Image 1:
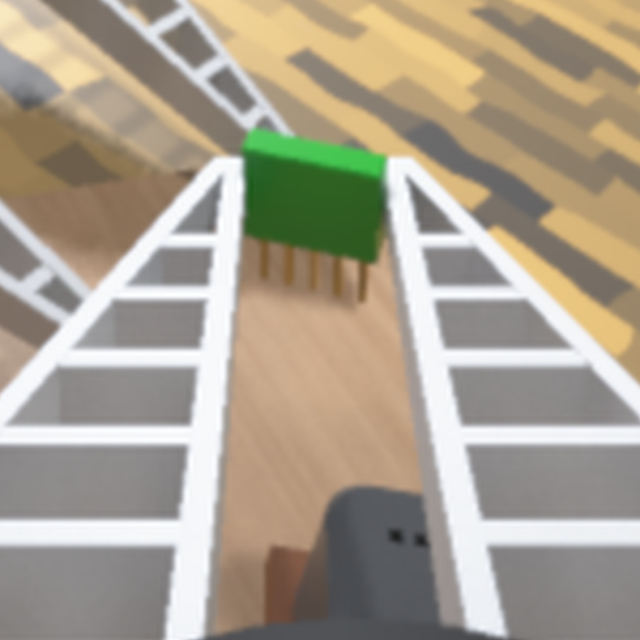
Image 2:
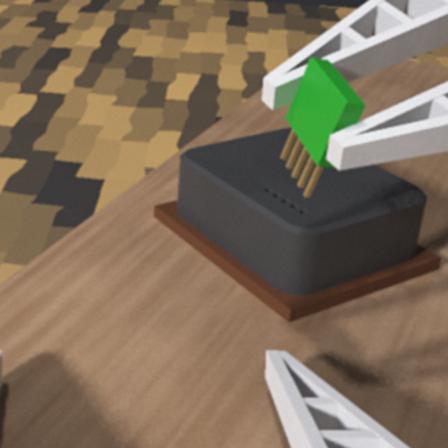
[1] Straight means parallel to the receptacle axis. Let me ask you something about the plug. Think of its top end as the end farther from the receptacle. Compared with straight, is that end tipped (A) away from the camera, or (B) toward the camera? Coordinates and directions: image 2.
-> B

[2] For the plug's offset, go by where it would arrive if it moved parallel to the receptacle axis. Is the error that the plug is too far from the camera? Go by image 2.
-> No

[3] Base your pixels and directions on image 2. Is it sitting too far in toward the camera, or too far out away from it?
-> Too far in toward the camera

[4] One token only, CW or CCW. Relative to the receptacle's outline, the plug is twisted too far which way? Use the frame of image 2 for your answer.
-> CW

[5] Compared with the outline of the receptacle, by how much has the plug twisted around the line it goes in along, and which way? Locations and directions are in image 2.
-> Clockwise, 17°.

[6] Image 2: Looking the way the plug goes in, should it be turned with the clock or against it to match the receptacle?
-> Against it

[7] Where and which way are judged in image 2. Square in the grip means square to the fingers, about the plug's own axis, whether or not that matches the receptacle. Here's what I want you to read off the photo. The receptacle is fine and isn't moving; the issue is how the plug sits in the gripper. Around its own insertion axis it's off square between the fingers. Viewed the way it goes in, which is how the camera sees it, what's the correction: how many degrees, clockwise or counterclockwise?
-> 17 degrees counterclockwise

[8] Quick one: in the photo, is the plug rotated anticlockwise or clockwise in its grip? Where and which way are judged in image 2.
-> It's rotated clockwise in its grip.

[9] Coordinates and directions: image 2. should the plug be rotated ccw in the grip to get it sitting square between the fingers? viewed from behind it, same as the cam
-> yes

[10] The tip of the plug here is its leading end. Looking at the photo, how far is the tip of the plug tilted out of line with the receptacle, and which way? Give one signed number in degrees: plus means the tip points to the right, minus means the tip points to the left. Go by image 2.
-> -14°

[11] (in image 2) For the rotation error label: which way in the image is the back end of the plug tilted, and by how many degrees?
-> Right, 14°
